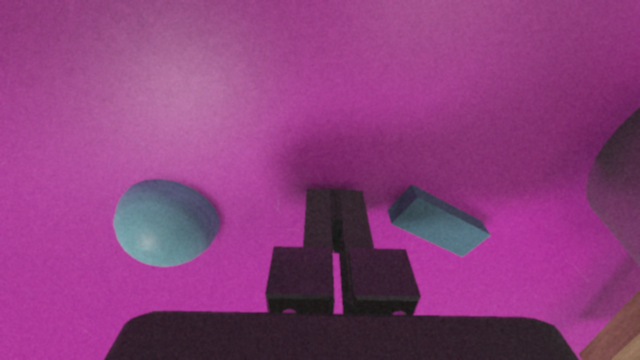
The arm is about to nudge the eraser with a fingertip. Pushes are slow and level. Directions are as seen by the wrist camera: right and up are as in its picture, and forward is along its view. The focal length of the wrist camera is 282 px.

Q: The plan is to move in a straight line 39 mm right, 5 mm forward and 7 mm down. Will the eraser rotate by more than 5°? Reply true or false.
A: false
